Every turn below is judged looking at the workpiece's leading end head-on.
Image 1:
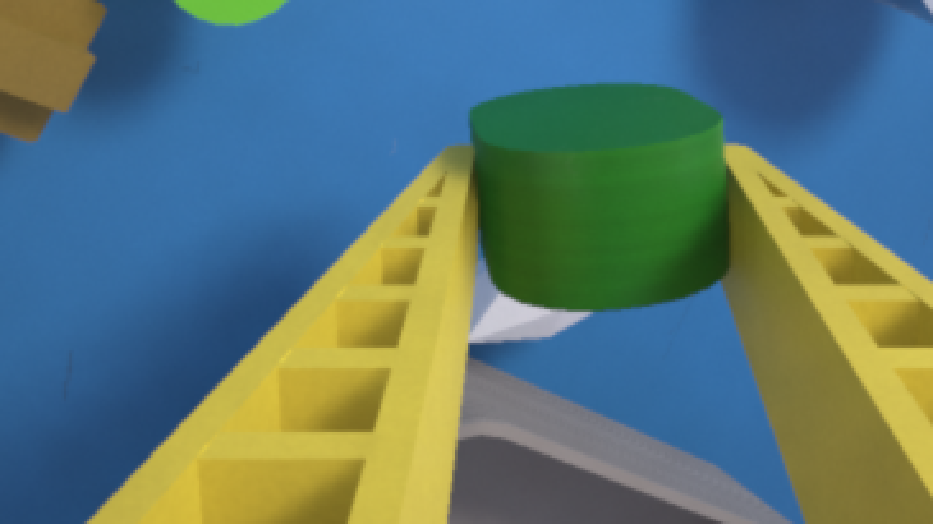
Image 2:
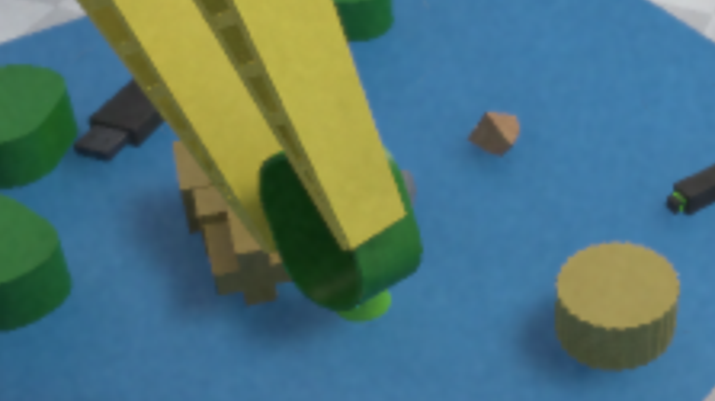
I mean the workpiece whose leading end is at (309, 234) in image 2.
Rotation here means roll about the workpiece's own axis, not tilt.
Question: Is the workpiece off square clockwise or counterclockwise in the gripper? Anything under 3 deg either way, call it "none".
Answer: clockwise
